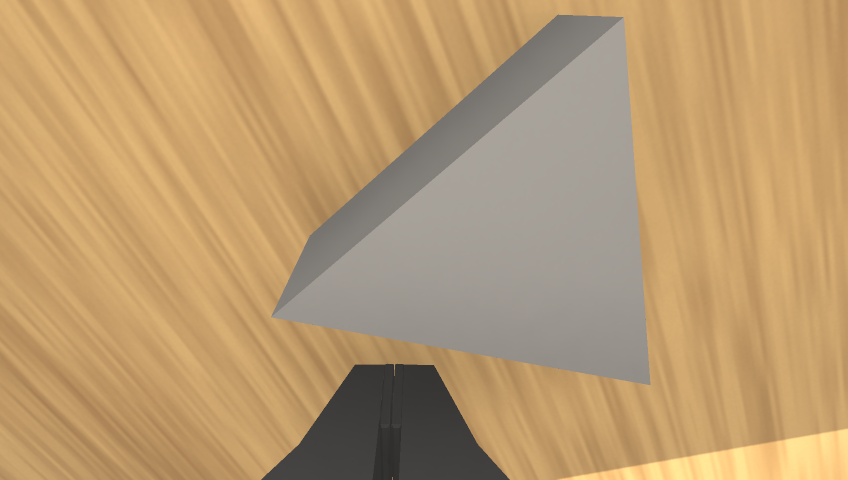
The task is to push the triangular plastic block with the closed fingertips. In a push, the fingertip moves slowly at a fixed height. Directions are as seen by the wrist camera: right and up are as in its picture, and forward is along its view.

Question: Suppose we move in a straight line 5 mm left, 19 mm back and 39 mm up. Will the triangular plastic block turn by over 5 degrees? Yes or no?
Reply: Yes

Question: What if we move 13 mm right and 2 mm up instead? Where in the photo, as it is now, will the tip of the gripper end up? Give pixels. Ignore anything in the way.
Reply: [456, 384]

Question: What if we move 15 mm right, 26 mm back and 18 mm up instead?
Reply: [478, 337]

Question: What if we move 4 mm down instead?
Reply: [395, 413]
